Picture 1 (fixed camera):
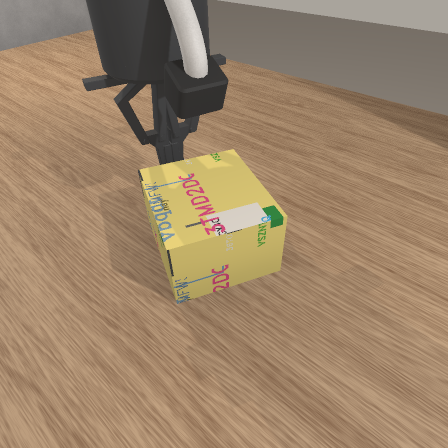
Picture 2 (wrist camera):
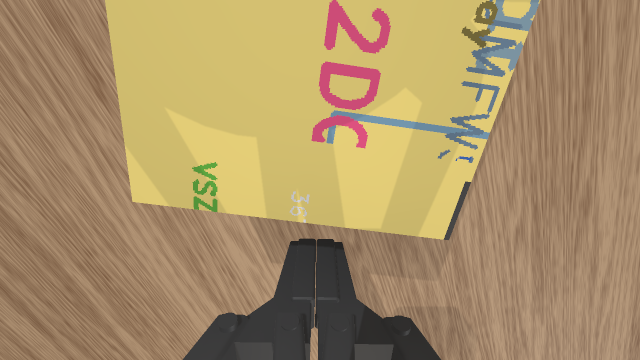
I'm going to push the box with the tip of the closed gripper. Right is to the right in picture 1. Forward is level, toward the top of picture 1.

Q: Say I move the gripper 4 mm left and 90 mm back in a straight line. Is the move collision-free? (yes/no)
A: no
